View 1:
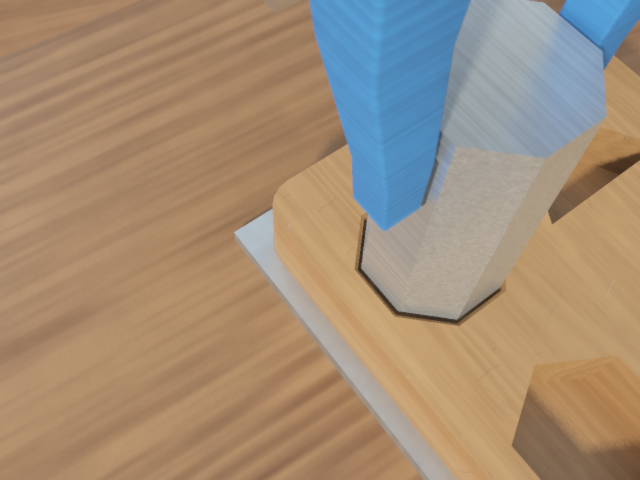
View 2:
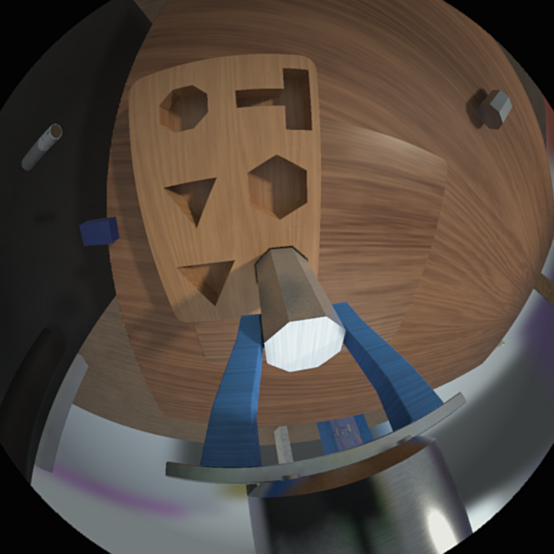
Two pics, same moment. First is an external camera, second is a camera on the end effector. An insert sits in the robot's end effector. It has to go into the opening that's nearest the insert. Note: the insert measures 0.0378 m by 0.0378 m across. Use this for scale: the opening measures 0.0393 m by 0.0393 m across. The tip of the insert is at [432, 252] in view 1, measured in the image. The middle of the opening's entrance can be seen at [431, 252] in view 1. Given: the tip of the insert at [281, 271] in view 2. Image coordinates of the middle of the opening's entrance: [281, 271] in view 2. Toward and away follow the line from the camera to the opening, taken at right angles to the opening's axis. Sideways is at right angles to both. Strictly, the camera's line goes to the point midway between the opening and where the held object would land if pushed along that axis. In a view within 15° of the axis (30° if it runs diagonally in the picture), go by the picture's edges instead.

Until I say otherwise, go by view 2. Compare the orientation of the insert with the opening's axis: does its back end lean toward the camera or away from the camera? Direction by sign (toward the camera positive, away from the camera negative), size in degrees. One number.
0
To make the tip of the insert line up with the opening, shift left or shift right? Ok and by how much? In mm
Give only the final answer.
0 mm
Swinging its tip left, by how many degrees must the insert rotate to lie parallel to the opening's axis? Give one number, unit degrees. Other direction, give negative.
0
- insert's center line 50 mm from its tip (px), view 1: [473, 146]
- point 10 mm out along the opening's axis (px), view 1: [438, 235]
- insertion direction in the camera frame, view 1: [-0.04, 0.47, 0.88]
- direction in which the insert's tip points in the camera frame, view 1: [-0.04, 0.47, 0.88]
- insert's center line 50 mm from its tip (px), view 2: [295, 314]
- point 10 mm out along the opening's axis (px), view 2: [283, 278]
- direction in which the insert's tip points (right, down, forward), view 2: [-0.13, -0.51, 0.85]
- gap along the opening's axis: 0 mm
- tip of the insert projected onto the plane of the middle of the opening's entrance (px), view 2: [281, 271]
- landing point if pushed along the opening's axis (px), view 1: [432, 252]
